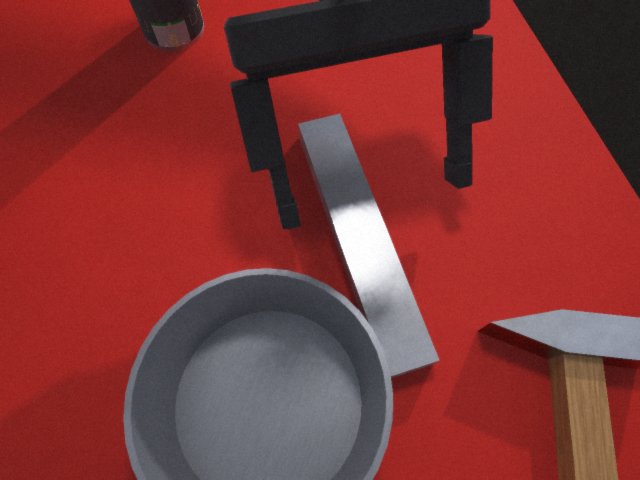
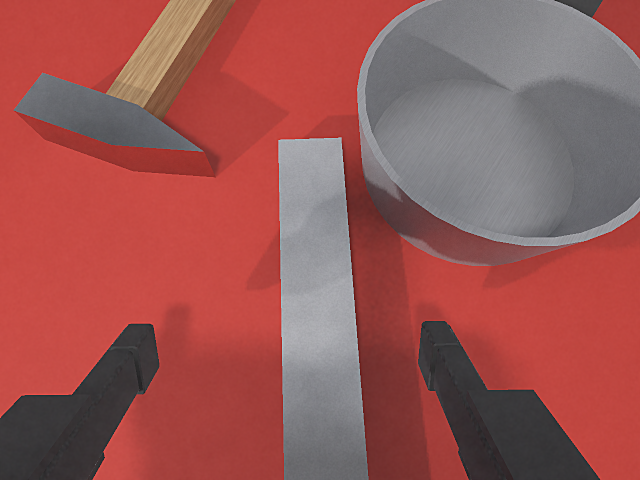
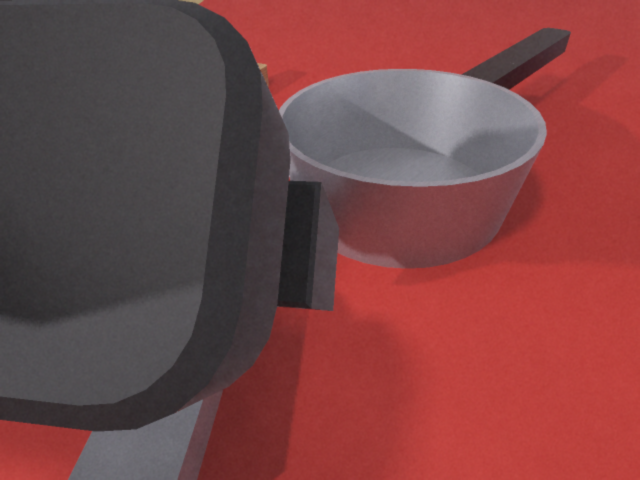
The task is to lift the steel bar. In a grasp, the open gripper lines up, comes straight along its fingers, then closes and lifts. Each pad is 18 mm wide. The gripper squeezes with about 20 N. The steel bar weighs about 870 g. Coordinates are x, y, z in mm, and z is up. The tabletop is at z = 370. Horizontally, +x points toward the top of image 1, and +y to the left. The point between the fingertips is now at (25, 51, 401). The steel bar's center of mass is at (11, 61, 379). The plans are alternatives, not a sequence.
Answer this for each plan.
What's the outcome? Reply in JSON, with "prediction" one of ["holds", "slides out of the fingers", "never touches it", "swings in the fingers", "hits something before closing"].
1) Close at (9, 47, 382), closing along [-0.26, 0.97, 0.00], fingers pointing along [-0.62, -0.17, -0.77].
{"prediction": "holds"}
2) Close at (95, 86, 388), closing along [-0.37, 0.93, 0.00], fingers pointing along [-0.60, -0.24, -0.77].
{"prediction": "swings in the fingers"}
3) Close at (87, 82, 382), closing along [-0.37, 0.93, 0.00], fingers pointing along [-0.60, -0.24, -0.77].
{"prediction": "swings in the fingers"}
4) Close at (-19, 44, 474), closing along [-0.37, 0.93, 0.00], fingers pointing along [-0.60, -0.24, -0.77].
{"prediction": "never touches it"}
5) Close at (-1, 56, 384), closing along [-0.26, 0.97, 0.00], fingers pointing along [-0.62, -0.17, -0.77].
{"prediction": "holds"}
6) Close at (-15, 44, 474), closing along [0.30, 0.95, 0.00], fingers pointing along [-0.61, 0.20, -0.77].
{"prediction": "never touches it"}
